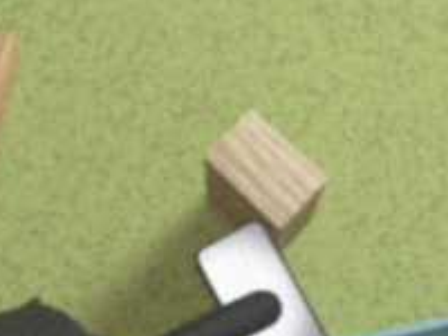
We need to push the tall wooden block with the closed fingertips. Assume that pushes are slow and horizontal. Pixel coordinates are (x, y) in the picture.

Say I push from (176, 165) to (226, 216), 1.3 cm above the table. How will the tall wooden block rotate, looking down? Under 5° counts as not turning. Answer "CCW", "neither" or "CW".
CCW
